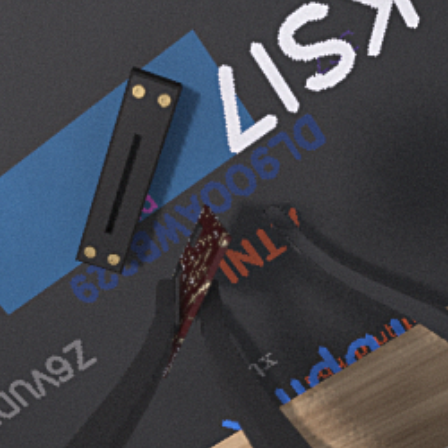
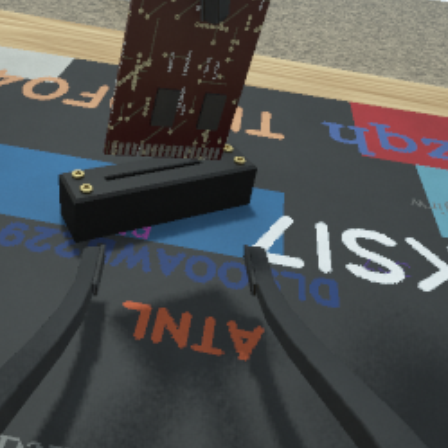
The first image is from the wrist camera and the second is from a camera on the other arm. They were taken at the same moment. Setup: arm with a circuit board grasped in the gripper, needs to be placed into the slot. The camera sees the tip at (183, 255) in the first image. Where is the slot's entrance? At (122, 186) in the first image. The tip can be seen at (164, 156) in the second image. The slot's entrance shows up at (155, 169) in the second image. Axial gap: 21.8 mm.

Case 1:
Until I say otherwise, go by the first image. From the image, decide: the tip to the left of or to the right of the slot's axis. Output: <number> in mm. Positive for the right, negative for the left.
22.4

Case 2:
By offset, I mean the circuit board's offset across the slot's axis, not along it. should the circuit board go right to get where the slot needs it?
no

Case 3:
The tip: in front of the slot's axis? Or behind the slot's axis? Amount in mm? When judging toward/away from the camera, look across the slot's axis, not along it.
behind, 14.9 mm

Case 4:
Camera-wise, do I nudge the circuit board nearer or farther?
nearer

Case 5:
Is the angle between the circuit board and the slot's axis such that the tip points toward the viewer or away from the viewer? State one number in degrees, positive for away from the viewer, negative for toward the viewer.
10

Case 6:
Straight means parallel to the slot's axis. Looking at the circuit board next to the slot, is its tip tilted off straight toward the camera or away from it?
Its tip is tilted off away from the camera.

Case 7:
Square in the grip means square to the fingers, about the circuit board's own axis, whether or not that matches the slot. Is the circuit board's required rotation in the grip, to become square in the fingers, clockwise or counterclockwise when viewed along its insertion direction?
Counterclockwise

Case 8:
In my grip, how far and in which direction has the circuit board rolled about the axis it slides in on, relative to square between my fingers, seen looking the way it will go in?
24° clockwise

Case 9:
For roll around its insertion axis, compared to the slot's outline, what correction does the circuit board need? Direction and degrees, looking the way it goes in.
Counterclockwise 6°

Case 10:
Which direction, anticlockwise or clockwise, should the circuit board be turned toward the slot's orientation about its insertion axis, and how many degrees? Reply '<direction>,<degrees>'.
anticlockwise,6

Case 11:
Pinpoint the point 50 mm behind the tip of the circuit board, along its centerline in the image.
(192, 297)

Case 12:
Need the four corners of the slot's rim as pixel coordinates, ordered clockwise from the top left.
(135, 135), (141, 136), (110, 234), (105, 232)

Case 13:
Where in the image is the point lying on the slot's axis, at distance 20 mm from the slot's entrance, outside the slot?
(118, 202)

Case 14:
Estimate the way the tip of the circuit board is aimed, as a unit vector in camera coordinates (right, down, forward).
[-0.05, -0.20, 0.98]

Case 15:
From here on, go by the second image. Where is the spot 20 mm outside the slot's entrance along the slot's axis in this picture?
(159, 118)

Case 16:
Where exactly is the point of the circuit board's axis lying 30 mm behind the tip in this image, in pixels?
(190, 53)

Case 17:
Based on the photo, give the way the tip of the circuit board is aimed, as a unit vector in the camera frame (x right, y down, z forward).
[-0.23, 0.82, 0.53]

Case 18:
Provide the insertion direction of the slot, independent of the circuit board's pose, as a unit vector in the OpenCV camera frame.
[-0.09, 0.78, 0.62]

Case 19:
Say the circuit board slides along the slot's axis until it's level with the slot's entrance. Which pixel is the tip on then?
(158, 216)

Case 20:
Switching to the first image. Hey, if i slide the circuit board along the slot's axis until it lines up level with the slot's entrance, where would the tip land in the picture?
(182, 233)

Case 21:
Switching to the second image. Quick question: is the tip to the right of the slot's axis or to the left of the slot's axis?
right

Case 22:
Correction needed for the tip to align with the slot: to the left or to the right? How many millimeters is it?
left, 2.6 mm

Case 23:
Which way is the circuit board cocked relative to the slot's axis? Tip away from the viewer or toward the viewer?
toward
